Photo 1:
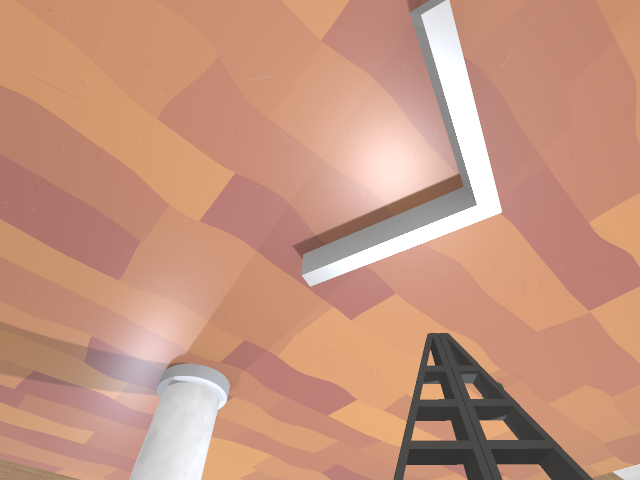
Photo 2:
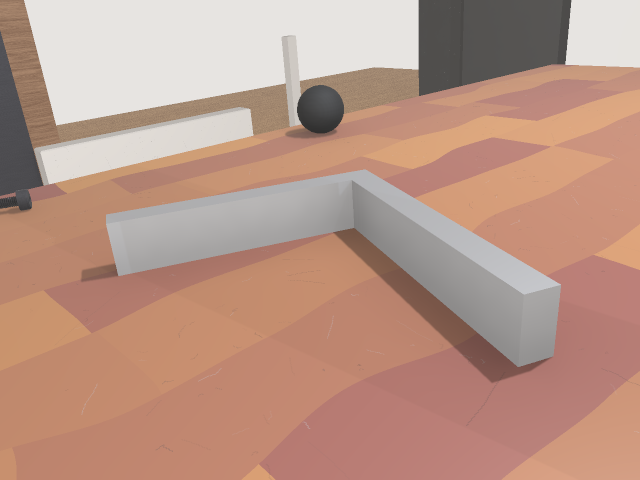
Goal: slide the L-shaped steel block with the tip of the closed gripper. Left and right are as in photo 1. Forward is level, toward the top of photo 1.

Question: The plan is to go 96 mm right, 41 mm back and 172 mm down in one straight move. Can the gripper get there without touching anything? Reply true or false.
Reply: false
